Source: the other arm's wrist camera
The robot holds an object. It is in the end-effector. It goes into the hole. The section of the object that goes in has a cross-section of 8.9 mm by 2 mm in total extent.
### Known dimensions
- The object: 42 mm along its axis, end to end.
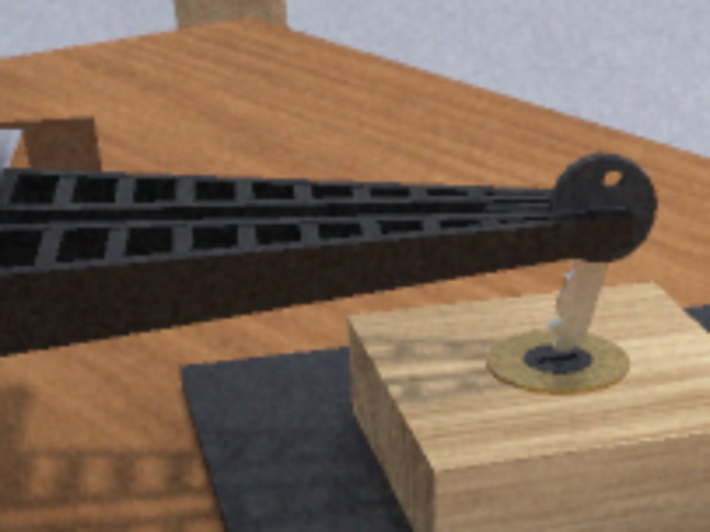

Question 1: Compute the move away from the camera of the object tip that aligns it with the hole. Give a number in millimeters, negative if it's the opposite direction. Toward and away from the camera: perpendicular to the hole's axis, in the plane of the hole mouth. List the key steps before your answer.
Bottom at (559, 349), hole at (558, 358)
Gap along the axis ≈ 1.8 mm
Pushed straight in, it lands at (559, 357)
Its miss has a component of 1.6 px farther from the camera
Scale that way ≈ 1.98 px/mm
Offset = 1.6 / 1.98 = 0.8 mm
Answer: -0.8
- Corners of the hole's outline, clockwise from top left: (534, 358), (577, 353), (581, 358), (538, 363)
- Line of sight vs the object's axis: 67°
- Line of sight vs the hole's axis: 66°
